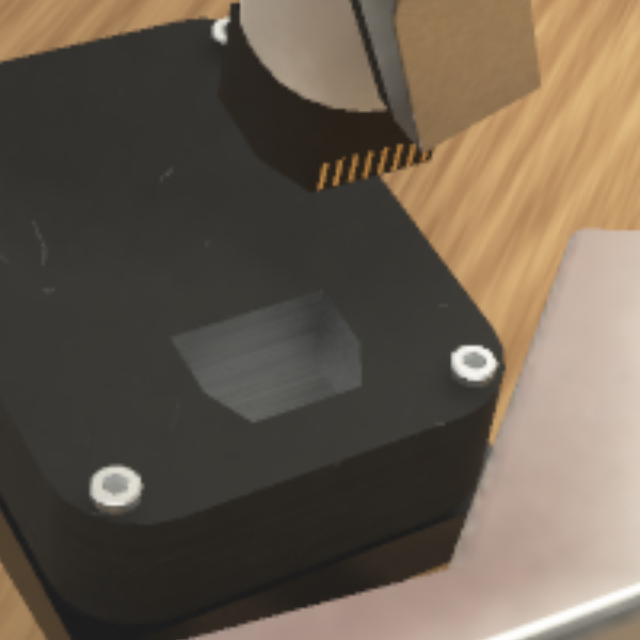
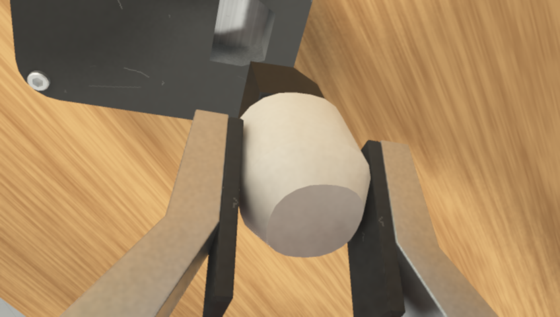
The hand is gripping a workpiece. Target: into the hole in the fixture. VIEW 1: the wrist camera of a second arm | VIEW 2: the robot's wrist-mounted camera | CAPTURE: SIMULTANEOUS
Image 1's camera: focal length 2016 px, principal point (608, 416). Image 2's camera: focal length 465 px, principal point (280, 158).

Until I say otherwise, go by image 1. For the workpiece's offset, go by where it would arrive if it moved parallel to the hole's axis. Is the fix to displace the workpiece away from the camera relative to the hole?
Yes
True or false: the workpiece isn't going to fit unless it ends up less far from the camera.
False
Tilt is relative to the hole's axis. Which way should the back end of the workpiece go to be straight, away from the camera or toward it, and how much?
Away from the camera, 3 degrees.
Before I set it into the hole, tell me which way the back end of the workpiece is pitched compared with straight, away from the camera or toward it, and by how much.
Toward the camera by 3°
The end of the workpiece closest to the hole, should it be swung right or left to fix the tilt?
It should be swung right.
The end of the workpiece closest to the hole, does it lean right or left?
It leans left.
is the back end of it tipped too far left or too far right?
right
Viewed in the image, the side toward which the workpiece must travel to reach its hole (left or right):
Left
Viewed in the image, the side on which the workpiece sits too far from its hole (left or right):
Right
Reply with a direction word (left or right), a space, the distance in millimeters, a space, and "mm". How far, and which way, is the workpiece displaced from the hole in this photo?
right 3.3 mm
